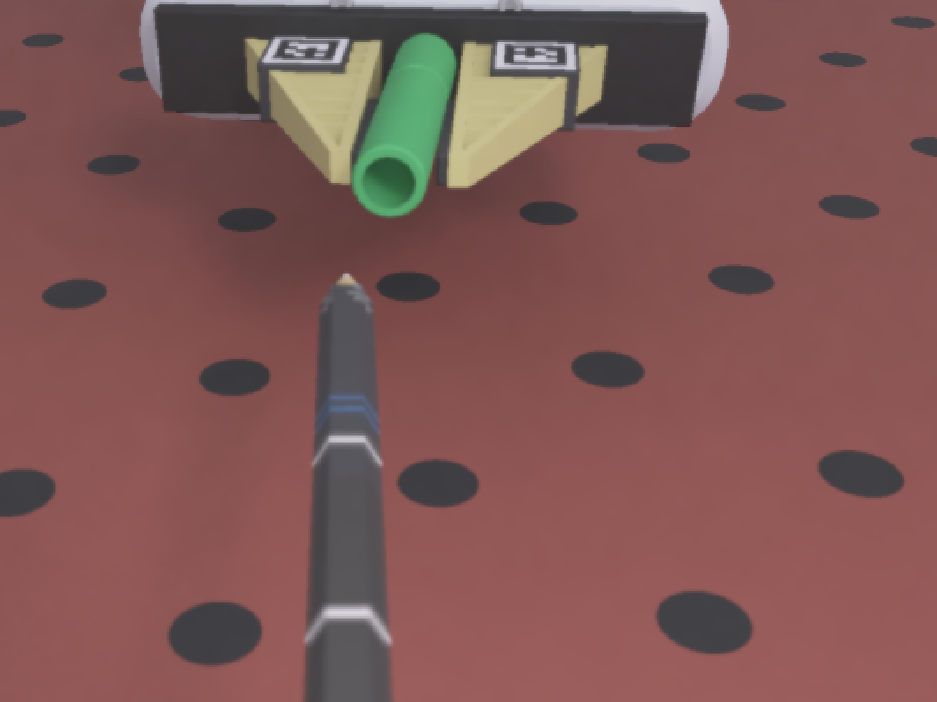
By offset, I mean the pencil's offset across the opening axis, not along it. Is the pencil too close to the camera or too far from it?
Too far

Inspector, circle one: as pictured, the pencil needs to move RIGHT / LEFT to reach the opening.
Right

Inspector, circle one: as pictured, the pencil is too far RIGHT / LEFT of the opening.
Left

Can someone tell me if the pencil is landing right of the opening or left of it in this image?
It's landing left of it.

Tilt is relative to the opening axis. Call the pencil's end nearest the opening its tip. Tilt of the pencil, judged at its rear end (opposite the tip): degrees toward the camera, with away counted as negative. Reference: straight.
7°

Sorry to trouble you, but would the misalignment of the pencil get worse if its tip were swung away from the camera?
Yes

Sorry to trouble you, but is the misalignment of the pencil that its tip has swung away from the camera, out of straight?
Yes

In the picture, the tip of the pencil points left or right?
left

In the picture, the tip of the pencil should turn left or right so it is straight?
right
